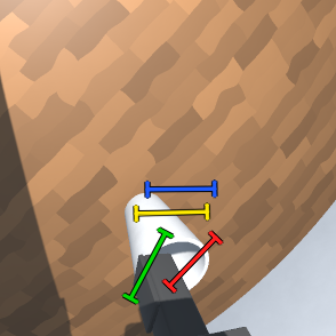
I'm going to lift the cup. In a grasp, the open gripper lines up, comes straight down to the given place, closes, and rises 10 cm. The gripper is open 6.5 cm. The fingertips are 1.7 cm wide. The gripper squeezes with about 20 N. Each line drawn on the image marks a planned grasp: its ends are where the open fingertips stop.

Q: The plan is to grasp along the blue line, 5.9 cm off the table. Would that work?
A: No.
